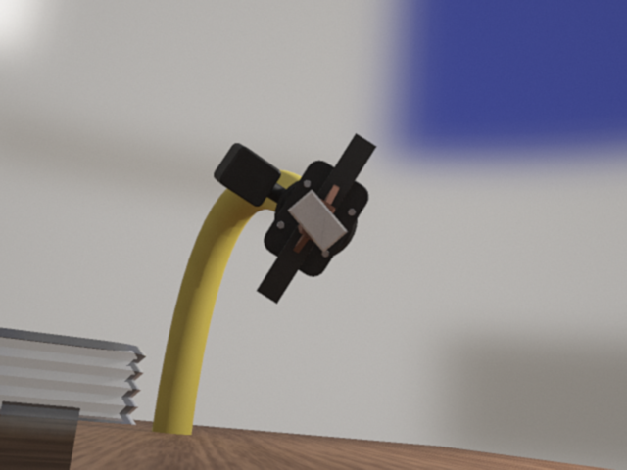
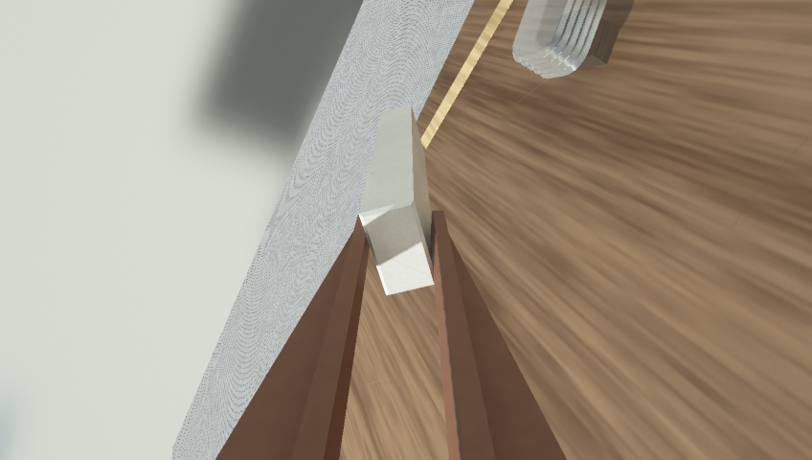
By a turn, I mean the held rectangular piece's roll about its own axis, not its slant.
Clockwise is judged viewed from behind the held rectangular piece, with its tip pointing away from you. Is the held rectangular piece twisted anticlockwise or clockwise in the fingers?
Anticlockwise
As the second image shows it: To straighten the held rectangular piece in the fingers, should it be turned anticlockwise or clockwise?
Clockwise
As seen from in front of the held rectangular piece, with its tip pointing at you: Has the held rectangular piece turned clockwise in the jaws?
Yes
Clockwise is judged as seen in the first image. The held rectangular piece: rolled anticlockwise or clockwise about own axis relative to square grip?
Clockwise
